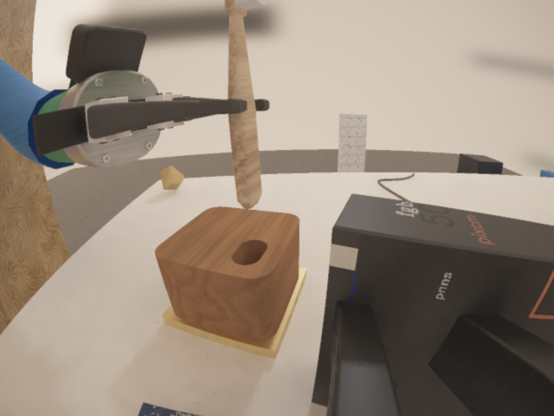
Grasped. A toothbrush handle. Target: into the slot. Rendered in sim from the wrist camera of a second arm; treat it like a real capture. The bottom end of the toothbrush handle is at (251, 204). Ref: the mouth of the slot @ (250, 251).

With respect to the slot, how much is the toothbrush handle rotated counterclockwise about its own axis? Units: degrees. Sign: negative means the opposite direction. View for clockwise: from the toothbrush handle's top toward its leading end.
-4
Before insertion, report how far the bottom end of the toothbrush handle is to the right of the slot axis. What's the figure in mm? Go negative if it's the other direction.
2.2
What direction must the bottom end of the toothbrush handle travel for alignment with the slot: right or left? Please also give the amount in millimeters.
2.2 mm left
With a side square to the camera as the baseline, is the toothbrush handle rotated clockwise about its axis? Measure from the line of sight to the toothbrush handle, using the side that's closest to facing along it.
Yes
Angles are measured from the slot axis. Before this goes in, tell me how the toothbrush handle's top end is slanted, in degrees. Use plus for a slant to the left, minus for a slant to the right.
+2°
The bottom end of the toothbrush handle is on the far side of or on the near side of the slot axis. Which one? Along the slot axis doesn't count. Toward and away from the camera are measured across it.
Far side
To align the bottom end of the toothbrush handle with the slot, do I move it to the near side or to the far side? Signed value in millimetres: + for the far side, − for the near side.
-3.4
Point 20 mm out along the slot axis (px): (246, 213)
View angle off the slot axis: 58°
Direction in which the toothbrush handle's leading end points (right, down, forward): [0.06, 0.92, 0.38]
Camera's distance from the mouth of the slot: 12.4 cm
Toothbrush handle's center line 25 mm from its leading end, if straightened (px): (247, 149)
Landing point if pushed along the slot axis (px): (254, 247)
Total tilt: 2°
